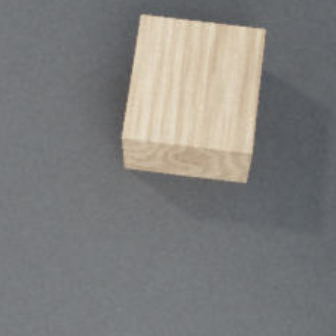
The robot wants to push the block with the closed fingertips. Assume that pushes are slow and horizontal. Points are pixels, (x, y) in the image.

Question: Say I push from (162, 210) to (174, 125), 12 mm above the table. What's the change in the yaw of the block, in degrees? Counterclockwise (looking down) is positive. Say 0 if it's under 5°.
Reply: -11
